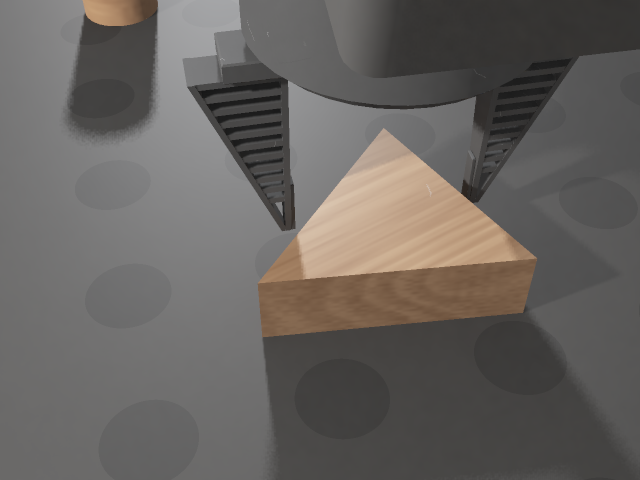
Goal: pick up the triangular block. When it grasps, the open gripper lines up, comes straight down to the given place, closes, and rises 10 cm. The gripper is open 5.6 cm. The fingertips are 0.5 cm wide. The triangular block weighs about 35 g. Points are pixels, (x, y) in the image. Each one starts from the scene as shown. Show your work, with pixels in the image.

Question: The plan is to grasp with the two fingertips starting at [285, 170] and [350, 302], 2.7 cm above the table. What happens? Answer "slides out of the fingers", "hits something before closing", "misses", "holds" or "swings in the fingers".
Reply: Way in: clear.
Between the pads: nothing. They close 0.4 cm short of it.
Answer: misses

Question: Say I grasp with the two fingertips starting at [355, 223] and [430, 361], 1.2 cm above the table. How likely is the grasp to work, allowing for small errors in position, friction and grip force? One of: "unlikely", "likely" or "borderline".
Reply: Way in: a finger hits the triangular block at [348, 197].
Answer: unlikely
